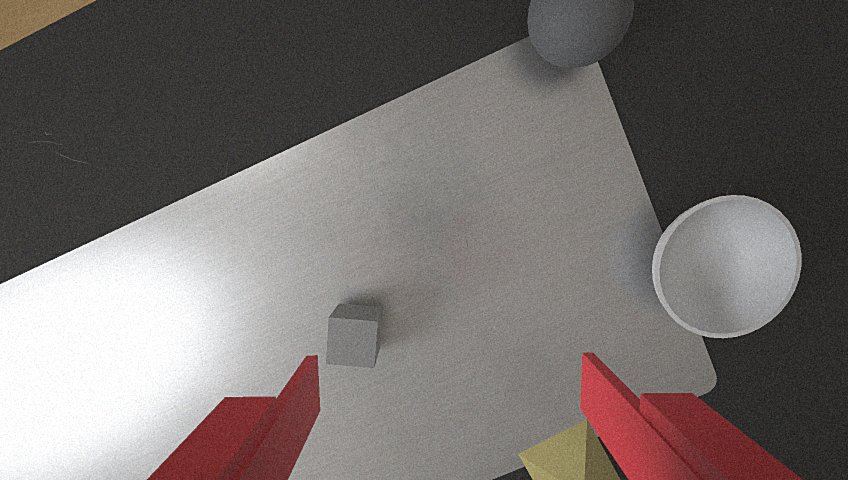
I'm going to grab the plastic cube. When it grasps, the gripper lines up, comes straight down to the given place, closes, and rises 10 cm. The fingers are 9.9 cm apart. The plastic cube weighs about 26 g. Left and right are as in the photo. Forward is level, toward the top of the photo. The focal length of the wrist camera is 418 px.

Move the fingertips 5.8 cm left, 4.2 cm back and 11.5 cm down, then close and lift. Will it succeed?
Yes.

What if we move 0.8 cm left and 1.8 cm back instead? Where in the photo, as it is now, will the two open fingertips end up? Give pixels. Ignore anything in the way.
(301, 424) and (558, 422)
